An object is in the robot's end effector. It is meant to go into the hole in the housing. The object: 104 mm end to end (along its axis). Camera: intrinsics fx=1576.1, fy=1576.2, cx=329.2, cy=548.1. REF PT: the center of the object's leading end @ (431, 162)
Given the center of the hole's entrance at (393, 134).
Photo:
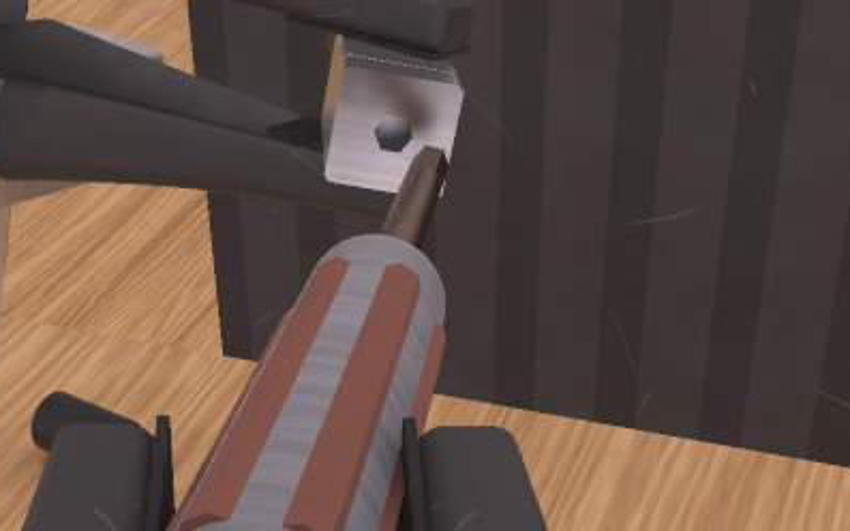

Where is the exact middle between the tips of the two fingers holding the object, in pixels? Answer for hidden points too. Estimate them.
(286, 486)

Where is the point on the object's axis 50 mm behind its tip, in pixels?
(371, 312)

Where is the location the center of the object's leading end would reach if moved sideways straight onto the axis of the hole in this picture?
(397, 153)

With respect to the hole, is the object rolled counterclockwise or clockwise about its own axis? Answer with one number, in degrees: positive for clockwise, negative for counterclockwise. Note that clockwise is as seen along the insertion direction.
1

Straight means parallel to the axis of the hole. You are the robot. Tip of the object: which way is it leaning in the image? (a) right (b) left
a

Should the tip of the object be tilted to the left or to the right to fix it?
The tip should be tilted to the left.

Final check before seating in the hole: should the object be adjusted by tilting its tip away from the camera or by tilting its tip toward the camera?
It should be adjusted by tilting its tip 5° toward the camera.

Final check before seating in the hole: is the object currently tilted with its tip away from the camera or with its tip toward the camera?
It is tilted with its tip 5° away from the camera.

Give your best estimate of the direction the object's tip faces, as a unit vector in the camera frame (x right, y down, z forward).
[0.15, -0.45, 0.88]

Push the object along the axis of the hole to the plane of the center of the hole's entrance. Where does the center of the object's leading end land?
(425, 142)

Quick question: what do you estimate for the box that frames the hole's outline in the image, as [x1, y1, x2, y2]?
[374, 115, 412, 152]

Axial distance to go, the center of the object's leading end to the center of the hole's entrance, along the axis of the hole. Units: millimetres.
Unclear from nearly end-on: roughly 0 to 18 mm. A side view would help.
